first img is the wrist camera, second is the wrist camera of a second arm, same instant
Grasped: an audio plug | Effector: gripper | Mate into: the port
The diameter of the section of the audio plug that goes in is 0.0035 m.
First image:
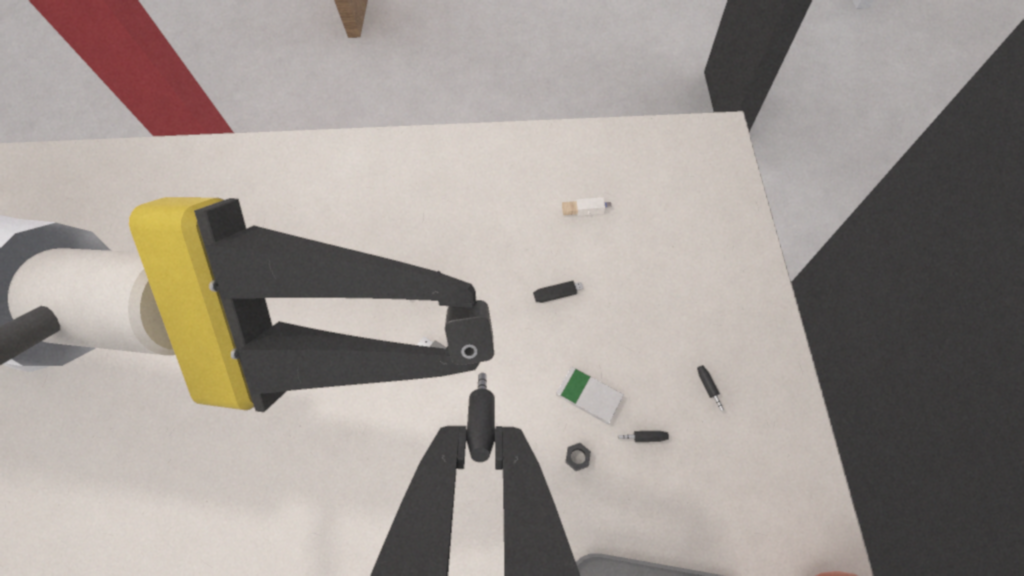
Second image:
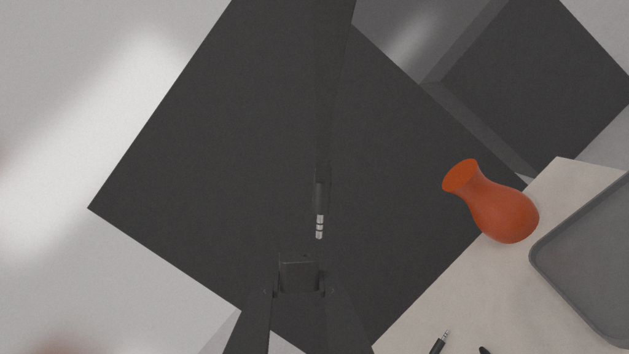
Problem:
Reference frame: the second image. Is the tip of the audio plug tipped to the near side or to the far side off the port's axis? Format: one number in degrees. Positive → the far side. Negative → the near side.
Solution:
2
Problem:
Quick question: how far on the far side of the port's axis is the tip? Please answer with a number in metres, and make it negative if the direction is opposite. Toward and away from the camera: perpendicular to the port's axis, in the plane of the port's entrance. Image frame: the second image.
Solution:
0.0049
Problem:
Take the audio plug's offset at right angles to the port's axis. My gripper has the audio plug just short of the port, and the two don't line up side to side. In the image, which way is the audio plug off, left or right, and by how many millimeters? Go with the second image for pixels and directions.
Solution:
Right, 6.4 mm
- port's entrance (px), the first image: [469, 351]
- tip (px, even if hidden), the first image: [482, 375]
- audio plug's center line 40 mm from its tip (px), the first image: [480, 451]
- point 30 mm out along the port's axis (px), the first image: [468, 394]
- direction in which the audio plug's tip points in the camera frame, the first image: [-0.03, -0.45, 0.89]
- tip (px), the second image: [318, 238]
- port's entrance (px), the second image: [306, 255]
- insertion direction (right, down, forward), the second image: [0.01, 0.99, 0.13]
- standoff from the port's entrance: 0.0077 m
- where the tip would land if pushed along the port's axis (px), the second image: [318, 252]
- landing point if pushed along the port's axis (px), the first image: [482, 365]
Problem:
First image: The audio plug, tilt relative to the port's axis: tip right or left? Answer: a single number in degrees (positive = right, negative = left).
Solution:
2
